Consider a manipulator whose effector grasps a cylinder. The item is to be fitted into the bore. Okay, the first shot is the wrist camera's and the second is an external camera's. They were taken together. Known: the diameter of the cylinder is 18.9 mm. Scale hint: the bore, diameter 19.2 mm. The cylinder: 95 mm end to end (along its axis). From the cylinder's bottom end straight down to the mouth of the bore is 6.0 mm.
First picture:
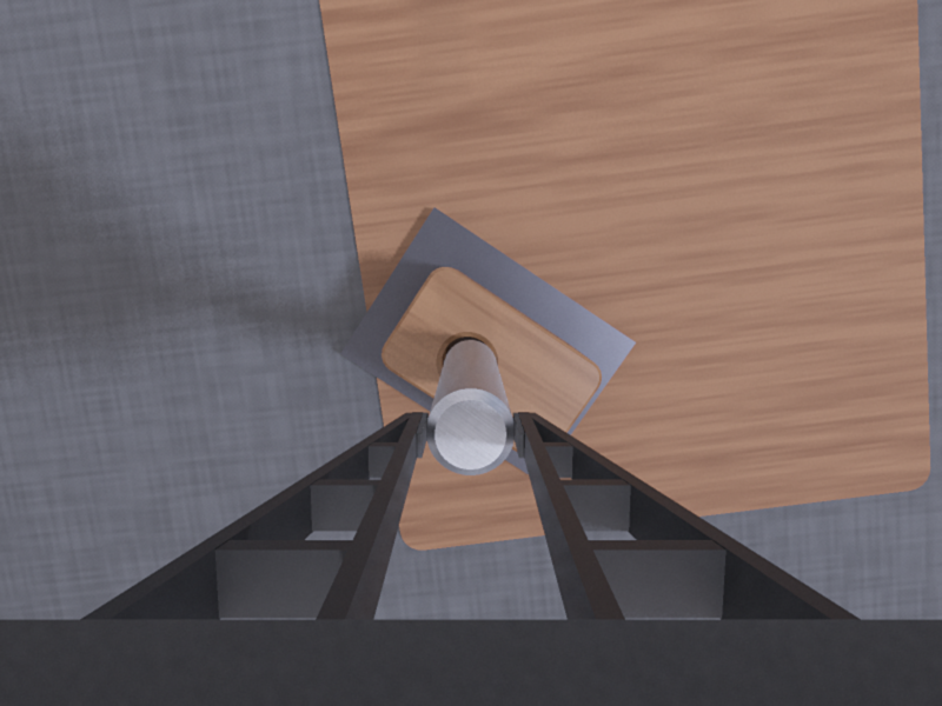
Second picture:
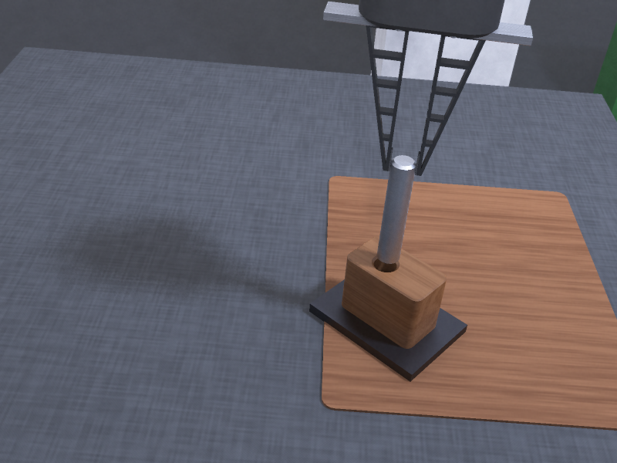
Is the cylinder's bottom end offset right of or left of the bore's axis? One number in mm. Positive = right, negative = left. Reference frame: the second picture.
1.2
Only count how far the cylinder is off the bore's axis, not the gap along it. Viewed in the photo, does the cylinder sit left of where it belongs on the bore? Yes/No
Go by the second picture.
No
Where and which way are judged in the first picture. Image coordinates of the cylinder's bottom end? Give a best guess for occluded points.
(470, 365)
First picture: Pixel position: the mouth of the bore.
(467, 362)
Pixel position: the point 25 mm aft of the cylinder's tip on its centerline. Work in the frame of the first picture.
(470, 377)
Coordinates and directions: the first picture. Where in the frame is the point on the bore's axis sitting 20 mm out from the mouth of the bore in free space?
(466, 371)
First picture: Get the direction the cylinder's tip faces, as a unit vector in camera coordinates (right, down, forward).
[0.00, -0.13, 0.99]
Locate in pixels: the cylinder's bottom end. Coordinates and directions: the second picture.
(387, 258)
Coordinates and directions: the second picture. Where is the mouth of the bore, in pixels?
(385, 263)
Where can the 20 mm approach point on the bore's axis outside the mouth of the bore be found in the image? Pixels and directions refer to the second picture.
(388, 244)
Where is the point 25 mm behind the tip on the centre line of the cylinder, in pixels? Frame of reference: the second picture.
(391, 234)
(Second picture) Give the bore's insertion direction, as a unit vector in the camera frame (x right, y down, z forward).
[-0.06, 0.78, 0.62]
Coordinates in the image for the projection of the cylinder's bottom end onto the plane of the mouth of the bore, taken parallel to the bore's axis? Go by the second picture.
(387, 263)
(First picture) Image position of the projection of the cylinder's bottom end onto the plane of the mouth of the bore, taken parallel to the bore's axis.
(470, 362)
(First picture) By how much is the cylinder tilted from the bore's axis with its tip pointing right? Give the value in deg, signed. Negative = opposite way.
0
